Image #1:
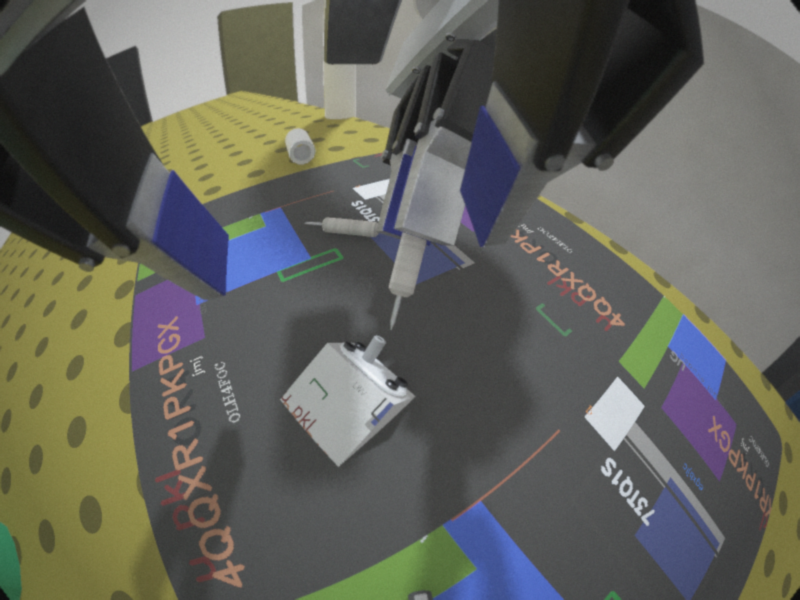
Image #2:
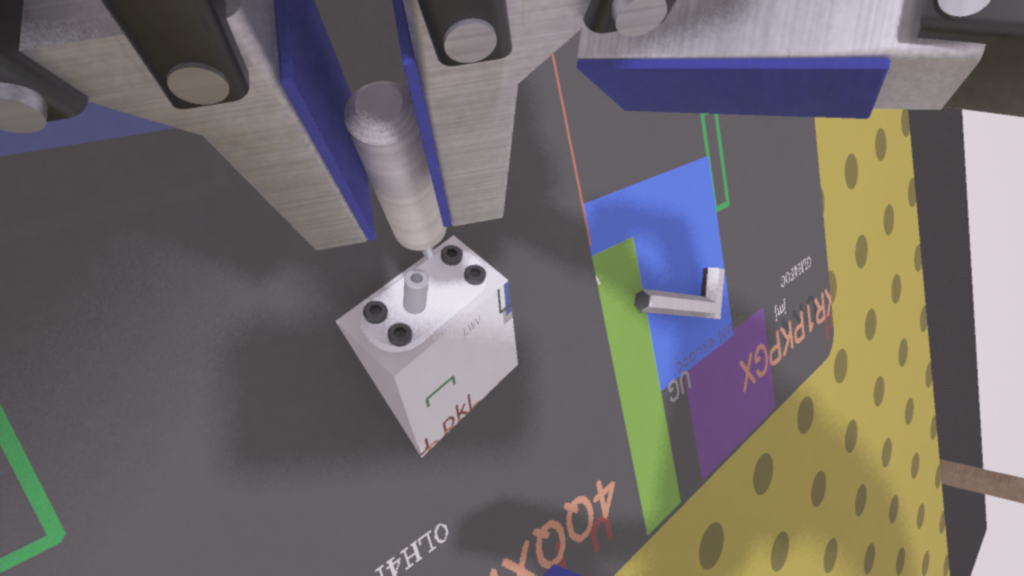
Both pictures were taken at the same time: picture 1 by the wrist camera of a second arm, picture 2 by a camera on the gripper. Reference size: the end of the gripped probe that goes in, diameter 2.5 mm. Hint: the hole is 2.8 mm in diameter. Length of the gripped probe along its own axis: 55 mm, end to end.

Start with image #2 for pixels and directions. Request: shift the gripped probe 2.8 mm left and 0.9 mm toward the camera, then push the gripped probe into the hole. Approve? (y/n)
No. Swing the gripped probe's rear end 10° right and 16° away from the camera, pivoting on its tip. Then make that move, and push it straight in.
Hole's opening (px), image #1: [380, 338]
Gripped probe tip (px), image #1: [390, 329]
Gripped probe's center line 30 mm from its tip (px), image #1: [408, 259]
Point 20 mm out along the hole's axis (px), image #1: [405, 299]
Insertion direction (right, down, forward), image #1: [-0.52, 0.84, 0.15]
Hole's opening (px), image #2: [416, 277]
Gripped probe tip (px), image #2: [430, 258]
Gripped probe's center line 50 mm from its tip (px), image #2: [385, 123]
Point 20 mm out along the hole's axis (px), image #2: [421, 220]
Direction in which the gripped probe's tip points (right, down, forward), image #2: [0.00, 0.33, 0.95]
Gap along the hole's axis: 6.4 mm
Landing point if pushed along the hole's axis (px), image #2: [429, 275]
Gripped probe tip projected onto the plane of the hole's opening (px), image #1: [382, 342]
